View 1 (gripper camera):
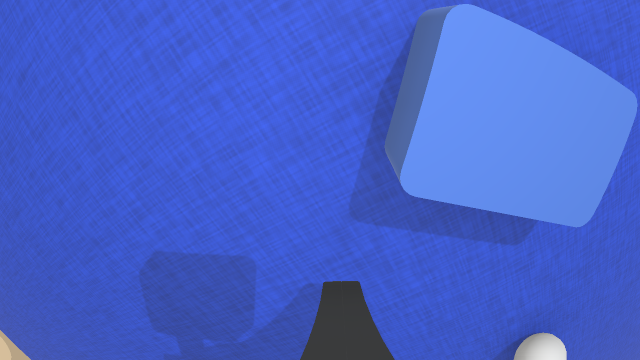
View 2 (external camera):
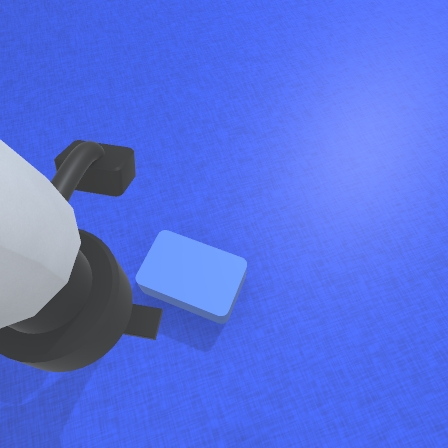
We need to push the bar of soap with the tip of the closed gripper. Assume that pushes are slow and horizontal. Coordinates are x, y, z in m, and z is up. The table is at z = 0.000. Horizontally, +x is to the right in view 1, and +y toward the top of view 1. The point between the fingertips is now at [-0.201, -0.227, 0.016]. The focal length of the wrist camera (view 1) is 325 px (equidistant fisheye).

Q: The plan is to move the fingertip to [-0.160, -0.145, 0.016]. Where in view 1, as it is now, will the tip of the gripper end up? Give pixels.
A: [485, 71]

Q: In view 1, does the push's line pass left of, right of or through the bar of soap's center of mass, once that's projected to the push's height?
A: Left of it

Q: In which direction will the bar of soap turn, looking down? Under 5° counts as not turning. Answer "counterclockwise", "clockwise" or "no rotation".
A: clockwise
